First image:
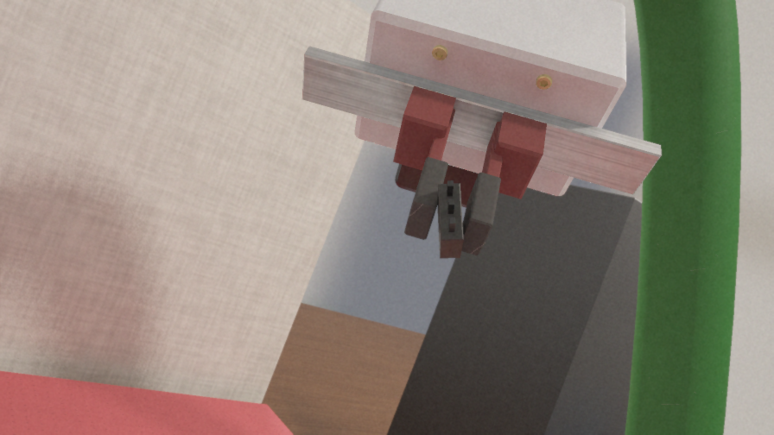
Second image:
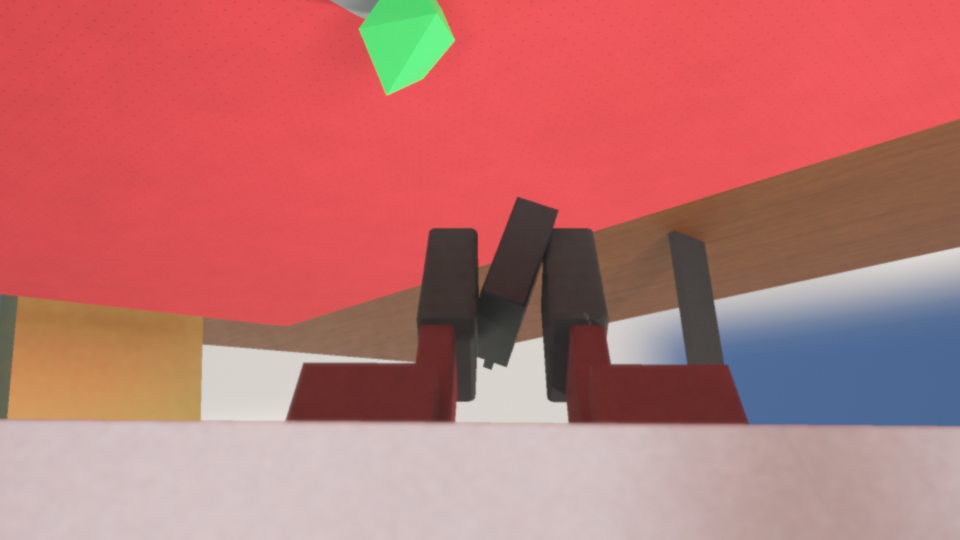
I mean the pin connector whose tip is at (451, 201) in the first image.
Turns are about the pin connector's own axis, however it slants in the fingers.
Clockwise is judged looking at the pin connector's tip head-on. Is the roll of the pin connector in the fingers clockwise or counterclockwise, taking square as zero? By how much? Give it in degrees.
17.7° counterclockwise

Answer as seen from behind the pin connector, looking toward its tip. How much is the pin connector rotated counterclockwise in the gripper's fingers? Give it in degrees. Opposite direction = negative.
-17.7

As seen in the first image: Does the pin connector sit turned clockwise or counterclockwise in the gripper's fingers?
Counterclockwise
